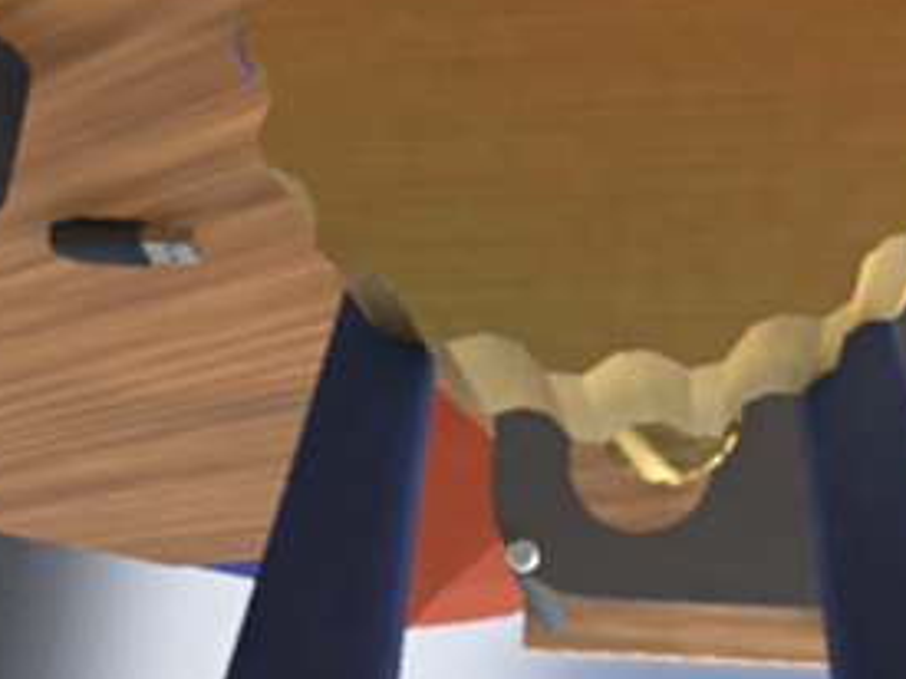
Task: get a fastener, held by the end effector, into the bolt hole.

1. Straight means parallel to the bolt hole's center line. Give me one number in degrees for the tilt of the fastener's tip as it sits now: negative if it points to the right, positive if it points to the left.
-1.6°
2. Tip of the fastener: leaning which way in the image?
Right
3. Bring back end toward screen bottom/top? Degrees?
Toward screen top, 2.1°
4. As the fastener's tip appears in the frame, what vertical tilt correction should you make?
Tip tilted down
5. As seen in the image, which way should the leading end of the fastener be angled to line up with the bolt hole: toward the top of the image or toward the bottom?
bottom
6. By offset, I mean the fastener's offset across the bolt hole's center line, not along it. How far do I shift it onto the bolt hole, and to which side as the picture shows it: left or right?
4.0 mm to the left
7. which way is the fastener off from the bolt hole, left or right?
right
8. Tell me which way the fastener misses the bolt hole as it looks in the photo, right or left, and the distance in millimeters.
Right, 4.0 millimeters
